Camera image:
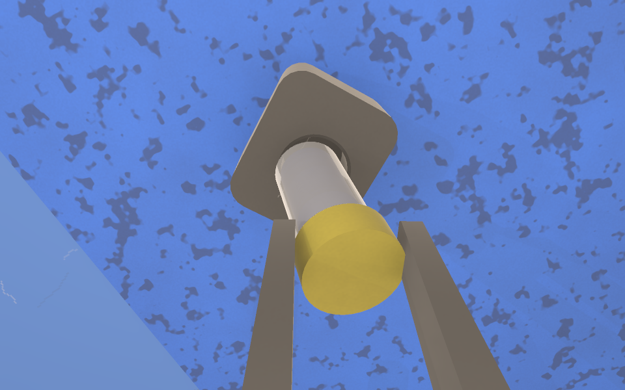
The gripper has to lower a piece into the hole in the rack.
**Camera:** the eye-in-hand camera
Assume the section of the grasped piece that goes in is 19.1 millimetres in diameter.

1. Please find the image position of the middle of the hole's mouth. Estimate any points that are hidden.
(314, 170)
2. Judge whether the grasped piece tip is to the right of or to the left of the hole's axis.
Left
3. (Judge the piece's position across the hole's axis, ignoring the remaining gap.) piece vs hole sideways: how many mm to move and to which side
2 mm, right
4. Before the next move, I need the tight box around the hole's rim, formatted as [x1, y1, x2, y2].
[280, 137, 347, 201]
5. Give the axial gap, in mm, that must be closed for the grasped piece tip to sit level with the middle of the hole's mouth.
3 mm
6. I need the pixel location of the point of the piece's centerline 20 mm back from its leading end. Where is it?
(323, 205)
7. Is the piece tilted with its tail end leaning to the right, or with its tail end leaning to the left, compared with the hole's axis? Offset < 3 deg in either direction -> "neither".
Right
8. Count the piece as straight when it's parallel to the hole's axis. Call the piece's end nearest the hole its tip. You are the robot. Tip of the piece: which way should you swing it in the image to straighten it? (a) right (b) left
a
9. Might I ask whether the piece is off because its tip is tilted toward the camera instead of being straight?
Yes
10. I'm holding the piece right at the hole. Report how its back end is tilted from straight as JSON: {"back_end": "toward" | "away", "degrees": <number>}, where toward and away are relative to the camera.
{"back_end": "away", "degrees": 12}
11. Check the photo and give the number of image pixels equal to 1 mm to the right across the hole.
3.3
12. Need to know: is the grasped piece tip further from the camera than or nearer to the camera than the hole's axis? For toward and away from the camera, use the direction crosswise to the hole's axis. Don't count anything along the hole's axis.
Nearer
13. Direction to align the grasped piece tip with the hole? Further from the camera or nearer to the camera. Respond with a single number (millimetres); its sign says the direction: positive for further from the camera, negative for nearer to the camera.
1
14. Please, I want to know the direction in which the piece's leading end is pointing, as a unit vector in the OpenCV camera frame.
[-0.22, -0.50, 0.84]
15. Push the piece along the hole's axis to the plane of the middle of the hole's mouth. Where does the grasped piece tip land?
(306, 167)
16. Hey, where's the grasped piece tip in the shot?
(306, 170)
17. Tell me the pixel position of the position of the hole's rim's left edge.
(280, 172)
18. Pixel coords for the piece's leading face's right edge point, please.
(335, 165)
